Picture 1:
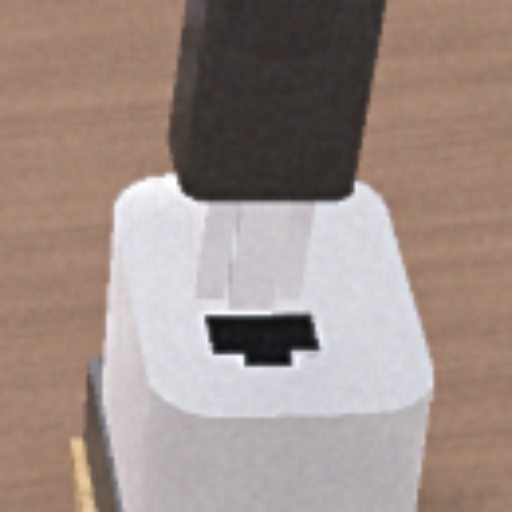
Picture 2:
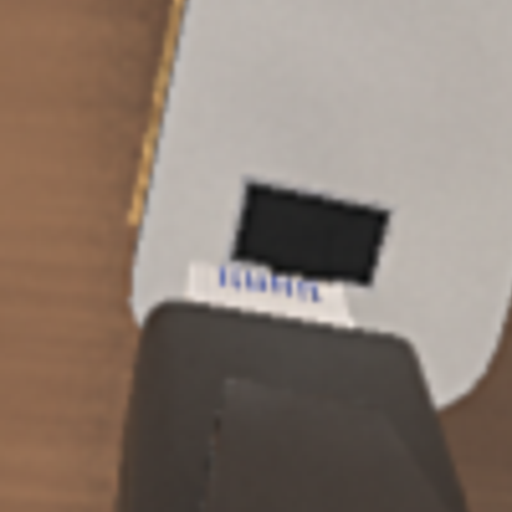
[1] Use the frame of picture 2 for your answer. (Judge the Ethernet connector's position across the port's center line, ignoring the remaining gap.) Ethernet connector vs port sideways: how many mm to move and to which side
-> 4.4 mm, right

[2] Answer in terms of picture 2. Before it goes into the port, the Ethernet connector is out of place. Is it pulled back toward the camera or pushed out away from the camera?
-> Pushed out

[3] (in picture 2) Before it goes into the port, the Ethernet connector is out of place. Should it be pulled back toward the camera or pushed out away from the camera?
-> Pulled back
